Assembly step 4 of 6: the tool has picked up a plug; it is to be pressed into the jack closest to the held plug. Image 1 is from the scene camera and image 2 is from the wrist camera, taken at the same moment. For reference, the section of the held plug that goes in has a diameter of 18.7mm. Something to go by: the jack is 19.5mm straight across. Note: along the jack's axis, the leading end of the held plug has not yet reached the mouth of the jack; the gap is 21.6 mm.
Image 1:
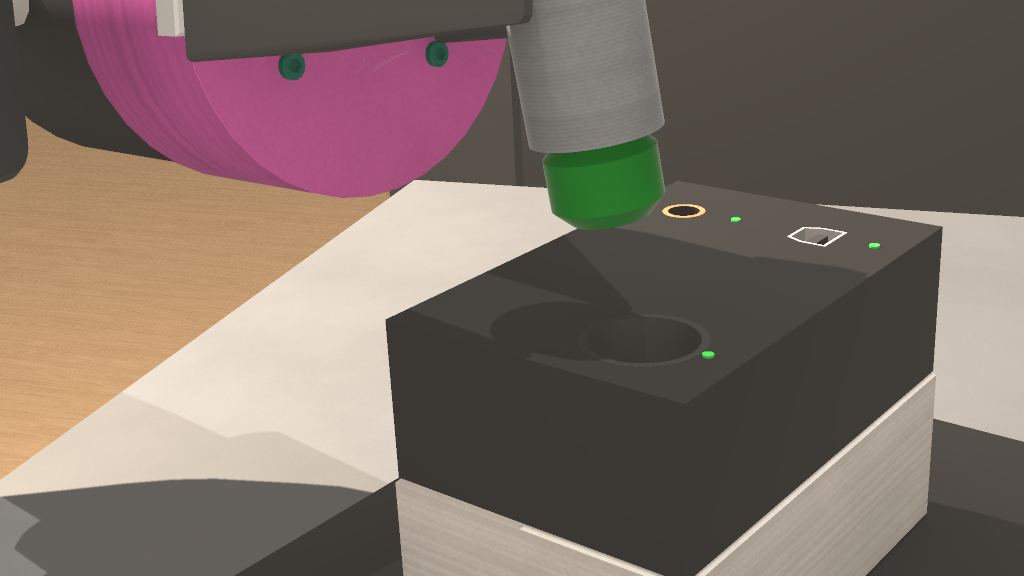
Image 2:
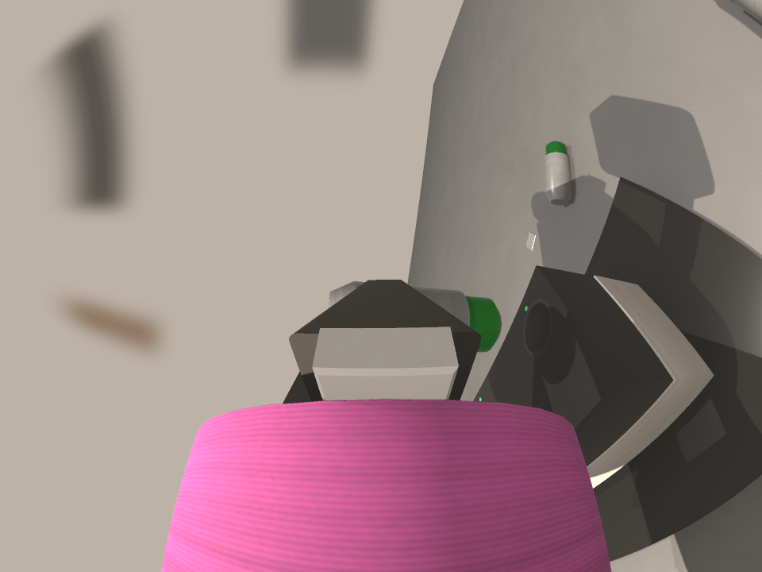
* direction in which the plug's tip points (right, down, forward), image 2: [0.98, 0.08, 0.15]

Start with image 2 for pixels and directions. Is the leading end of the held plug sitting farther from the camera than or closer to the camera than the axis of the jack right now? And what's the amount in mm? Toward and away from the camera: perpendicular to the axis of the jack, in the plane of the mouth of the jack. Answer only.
closer, 5.0 mm

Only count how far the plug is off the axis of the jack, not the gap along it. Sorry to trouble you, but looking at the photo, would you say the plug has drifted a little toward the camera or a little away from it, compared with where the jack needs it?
toward
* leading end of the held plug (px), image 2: [491, 325]
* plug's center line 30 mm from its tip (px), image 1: [579, 34]
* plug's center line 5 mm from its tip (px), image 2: [479, 324]
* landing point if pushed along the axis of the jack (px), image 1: [613, 338]
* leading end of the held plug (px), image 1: [611, 216]
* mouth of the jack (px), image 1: [643, 339]
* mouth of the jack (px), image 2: [537, 327]
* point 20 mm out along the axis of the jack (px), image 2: [490, 323]

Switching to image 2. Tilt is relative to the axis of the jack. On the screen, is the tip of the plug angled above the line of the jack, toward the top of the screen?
Yes

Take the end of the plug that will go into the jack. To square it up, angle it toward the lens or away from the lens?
Toward the lens

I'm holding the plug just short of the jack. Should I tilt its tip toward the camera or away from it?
Toward the camera.
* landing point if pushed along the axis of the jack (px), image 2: [543, 330]
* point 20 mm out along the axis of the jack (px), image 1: [642, 226]

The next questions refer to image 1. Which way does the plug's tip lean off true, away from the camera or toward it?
Toward
